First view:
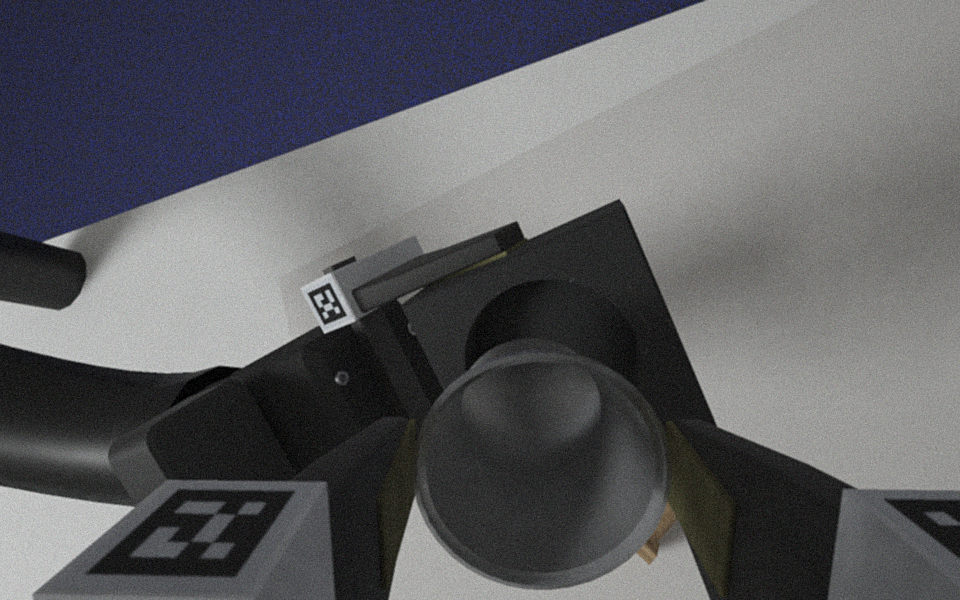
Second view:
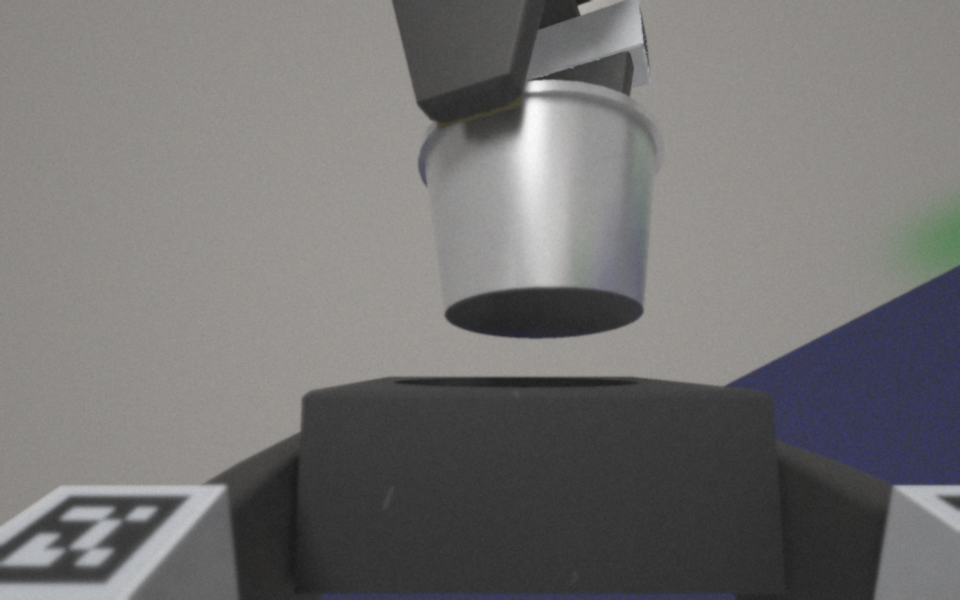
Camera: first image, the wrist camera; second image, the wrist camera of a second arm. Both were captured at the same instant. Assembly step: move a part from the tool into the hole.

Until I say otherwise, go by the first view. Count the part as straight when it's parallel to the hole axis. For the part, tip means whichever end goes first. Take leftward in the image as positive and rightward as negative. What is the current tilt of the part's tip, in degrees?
9°
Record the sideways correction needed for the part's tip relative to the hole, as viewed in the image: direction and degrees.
Right, 9°
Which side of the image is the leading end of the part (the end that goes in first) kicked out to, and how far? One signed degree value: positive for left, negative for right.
9°
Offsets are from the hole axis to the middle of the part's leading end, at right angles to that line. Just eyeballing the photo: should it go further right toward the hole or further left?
It should go further right.
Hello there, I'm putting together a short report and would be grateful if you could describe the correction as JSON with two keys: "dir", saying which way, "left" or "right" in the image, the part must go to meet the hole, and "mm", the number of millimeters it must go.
{"dir": "right", "mm": 2.5}
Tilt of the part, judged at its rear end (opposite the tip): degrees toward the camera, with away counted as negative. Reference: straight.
6°
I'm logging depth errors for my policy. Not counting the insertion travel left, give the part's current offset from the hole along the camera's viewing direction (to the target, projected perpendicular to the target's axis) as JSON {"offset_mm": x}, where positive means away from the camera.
{"offset_mm": 8.1}
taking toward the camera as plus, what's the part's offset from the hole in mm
-8.1 mm
